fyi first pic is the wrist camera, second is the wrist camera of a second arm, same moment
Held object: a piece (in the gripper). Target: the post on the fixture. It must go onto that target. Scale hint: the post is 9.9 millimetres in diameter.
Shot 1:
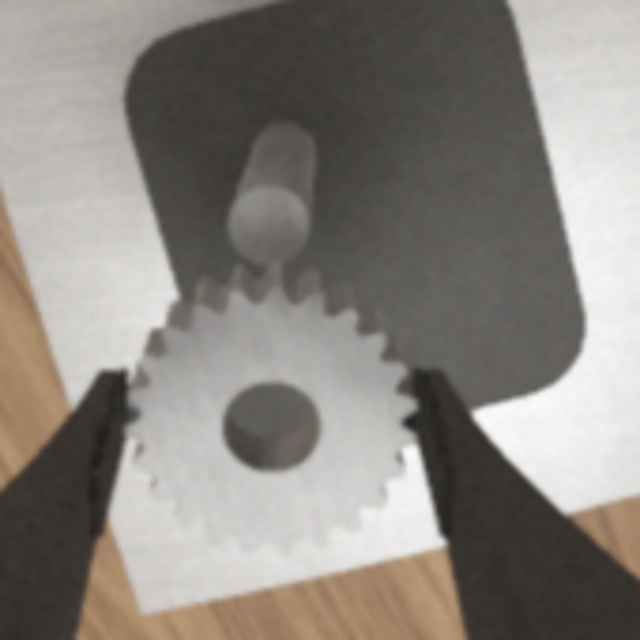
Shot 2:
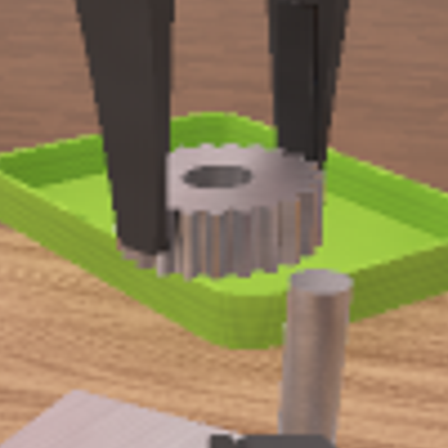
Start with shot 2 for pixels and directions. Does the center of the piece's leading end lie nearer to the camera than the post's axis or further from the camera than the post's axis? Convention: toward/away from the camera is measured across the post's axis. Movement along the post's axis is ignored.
further
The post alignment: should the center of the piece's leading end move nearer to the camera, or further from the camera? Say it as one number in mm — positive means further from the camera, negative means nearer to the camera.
-13.0
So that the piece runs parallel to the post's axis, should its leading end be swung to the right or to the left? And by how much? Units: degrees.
3.1° left
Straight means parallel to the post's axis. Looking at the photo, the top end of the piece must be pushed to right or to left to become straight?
right
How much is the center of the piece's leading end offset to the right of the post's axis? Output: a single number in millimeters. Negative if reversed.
-16.8
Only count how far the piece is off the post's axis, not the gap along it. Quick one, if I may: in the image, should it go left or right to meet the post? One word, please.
right
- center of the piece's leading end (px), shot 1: (271,395)
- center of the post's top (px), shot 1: (268,225)
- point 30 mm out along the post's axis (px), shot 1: (255,288)
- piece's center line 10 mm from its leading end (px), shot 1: (271,425)
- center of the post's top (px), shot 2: (320,281)
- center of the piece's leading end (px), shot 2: (218,239)
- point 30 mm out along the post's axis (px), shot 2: (338,88)
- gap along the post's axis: 1.1 mm
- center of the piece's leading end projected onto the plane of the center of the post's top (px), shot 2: (218,245)
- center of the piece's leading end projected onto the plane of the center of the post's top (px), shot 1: (271,392)
